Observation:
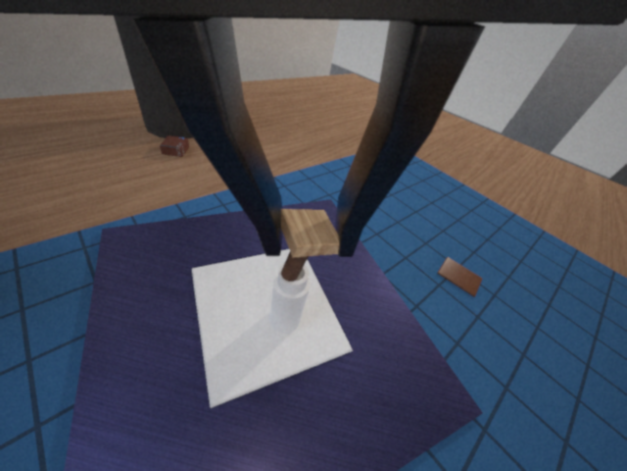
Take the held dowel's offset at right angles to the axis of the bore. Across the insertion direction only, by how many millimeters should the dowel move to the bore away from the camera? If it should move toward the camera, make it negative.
+2 mm
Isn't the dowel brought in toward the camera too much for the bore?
Yes
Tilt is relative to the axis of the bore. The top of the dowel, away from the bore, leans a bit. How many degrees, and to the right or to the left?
10° to the right
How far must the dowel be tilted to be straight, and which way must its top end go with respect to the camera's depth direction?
2 degrees, top end toward the camera
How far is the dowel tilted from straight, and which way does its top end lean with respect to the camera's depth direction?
2 degrees, top end away from the camera
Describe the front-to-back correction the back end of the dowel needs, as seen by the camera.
Leaning toward the camera
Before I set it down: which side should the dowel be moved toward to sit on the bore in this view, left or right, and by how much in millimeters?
Right, 2 millimeters
